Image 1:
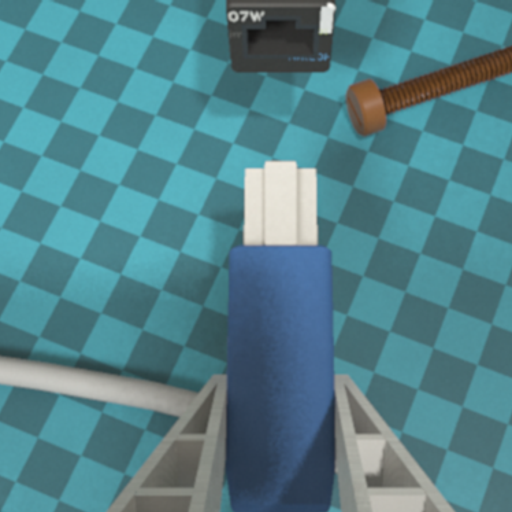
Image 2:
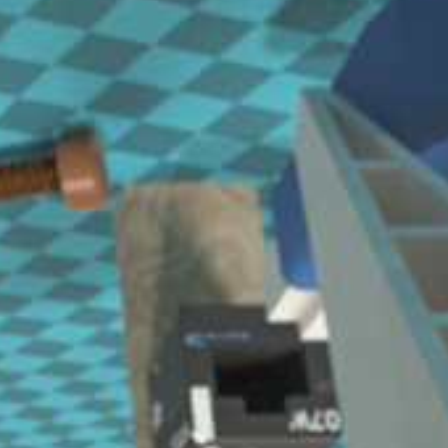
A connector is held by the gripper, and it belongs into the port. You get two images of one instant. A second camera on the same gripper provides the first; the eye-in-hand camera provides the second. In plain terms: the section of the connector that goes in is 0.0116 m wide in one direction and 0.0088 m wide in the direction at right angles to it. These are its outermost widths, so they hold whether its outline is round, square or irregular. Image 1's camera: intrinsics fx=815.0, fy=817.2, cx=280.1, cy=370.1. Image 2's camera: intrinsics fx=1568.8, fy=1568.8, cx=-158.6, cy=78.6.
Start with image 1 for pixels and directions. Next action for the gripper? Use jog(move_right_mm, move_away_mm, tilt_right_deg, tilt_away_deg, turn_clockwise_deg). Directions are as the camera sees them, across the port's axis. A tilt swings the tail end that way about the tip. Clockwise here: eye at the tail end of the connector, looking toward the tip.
jog(0.0, 0.0, 0, 0, 0)
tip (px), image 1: (280, 178)
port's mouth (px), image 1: (280, 41)
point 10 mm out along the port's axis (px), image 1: (280, 89)
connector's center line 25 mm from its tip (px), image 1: (280, 317)
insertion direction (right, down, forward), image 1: [0.00, -0.96, 0.29]
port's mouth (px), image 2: (260, 370)
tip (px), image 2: (316, 291)
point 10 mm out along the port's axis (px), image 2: (279, 344)
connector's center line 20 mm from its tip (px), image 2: (367, 219)
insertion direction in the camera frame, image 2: [0.01, 0.48, 0.88]
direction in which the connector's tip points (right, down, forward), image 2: [0.01, 0.48, 0.88]
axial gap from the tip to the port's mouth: 27.5 mm
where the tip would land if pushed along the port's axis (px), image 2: (260, 370)
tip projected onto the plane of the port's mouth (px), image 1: (280, 41)
